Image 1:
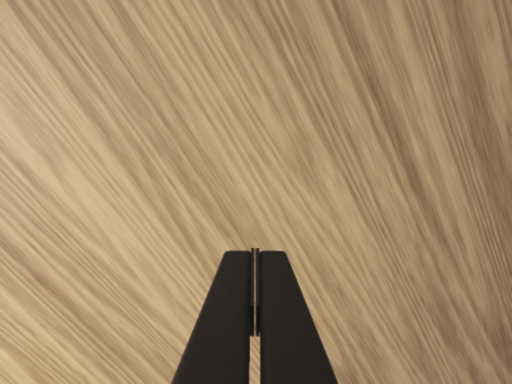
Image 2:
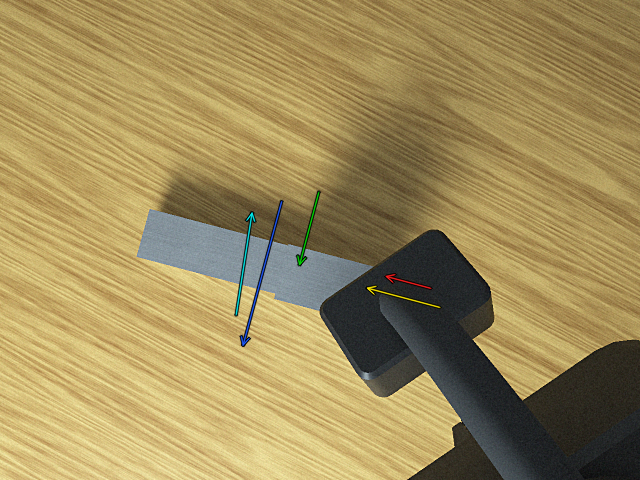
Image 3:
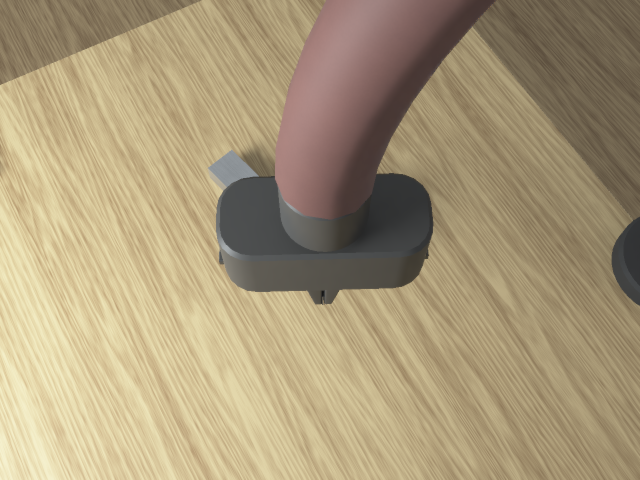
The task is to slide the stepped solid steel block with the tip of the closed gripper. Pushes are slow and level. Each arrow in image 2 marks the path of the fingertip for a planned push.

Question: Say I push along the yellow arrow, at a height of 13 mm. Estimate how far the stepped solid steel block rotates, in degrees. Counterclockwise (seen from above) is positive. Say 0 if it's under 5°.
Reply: 0
